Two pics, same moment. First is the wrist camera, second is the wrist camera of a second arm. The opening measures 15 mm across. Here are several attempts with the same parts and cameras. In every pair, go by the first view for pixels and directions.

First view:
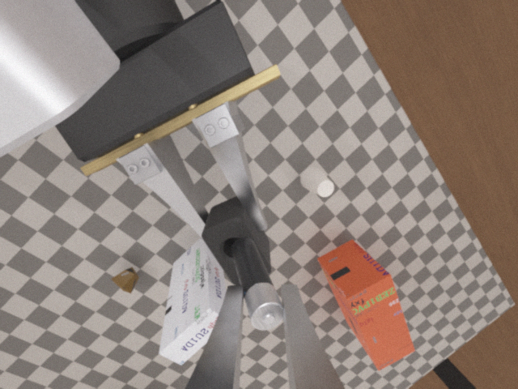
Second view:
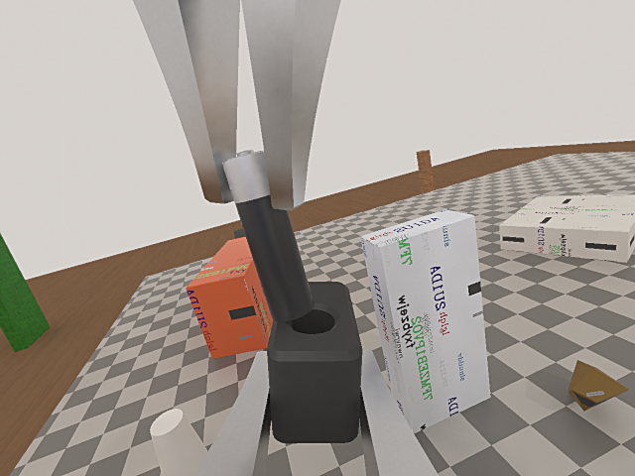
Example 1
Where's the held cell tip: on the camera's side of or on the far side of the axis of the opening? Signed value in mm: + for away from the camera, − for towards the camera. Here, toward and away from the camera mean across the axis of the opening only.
-4.0
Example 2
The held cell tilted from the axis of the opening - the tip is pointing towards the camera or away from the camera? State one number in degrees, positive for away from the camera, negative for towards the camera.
4
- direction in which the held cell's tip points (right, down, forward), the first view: [-0.25, -0.36, 0.90]

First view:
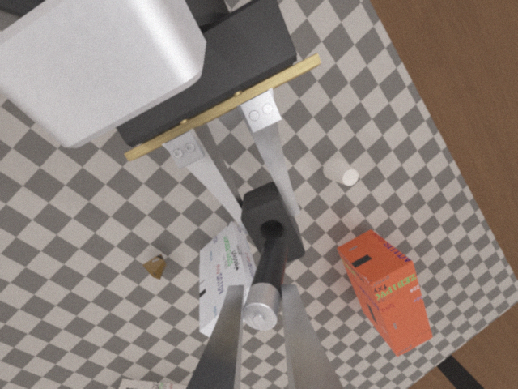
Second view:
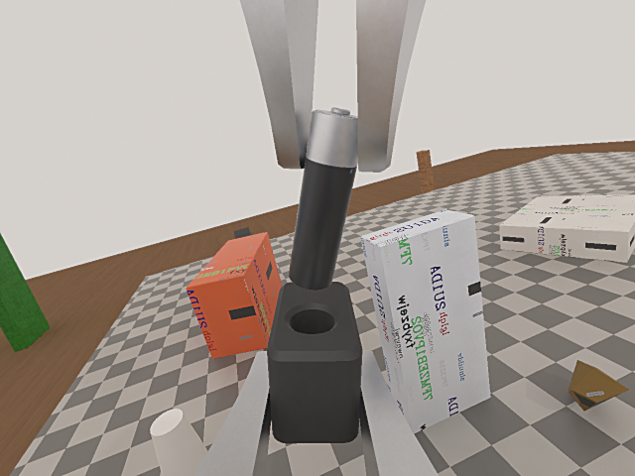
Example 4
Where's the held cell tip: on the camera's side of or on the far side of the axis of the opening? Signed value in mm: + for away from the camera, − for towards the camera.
2.3
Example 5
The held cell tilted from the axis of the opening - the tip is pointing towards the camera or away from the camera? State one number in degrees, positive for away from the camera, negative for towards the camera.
3
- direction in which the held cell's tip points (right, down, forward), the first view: [0.21, -0.37, 0.91]

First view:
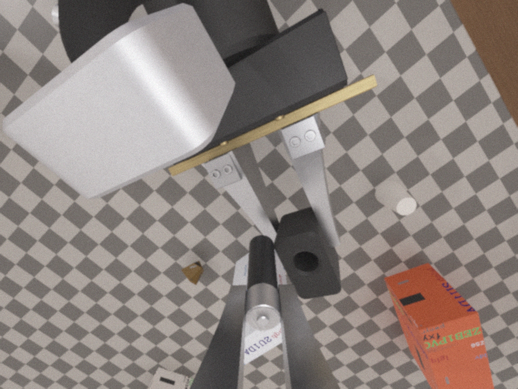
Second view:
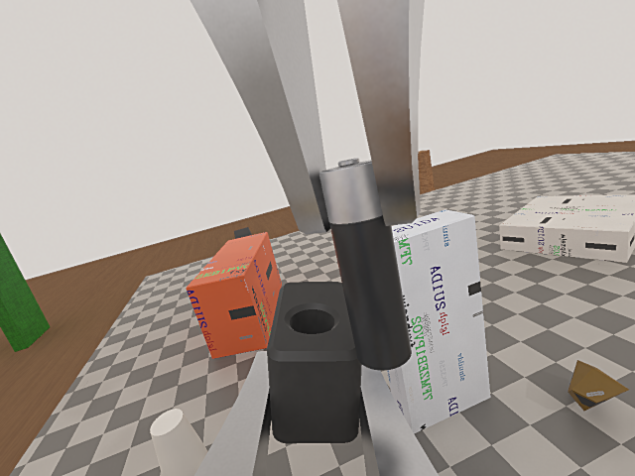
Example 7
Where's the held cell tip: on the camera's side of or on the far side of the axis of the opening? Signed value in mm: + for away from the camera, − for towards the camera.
-6.5
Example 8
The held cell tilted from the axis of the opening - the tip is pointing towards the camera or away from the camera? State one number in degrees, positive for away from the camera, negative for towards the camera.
2
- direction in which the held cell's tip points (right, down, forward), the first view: [0.01, -0.40, 0.91]

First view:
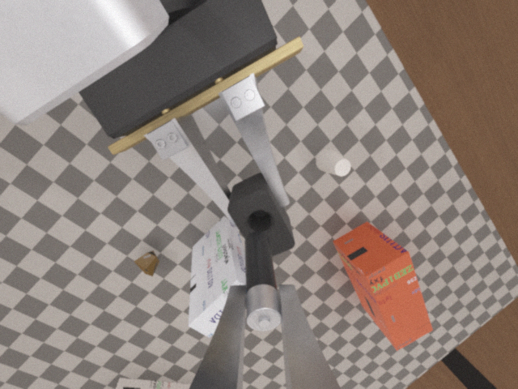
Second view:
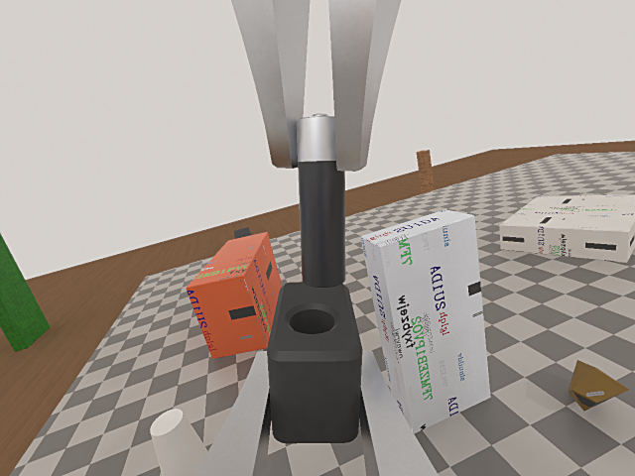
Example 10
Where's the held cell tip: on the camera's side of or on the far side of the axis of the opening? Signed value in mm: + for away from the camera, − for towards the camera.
5.2
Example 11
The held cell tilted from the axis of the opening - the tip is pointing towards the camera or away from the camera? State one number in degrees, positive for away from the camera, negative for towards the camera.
-5
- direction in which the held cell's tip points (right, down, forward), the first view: [-0.05, -0.48, 0.88]

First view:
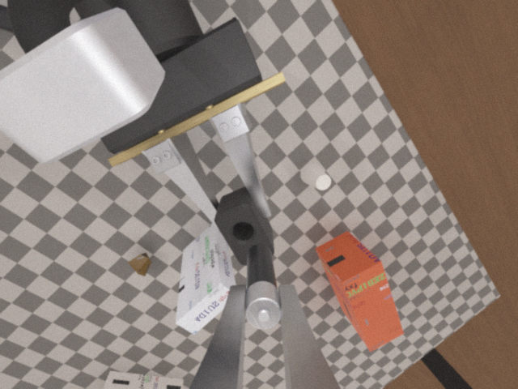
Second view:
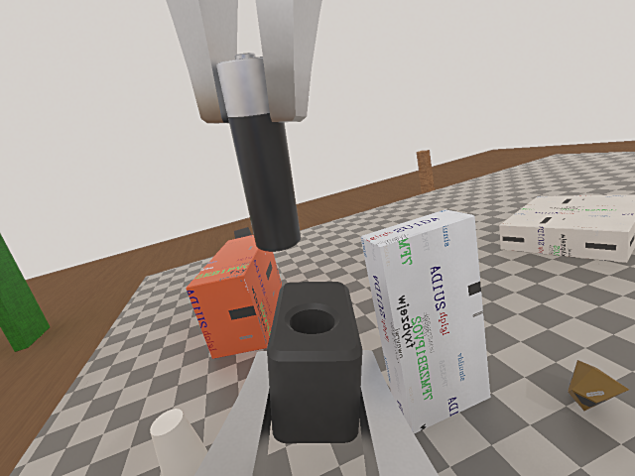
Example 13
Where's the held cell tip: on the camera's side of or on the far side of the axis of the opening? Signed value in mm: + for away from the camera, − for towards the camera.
-1.4
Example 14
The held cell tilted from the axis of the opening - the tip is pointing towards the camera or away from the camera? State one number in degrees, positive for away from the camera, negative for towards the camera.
10
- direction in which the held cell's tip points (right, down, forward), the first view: [-0.02, -0.24, 0.97]
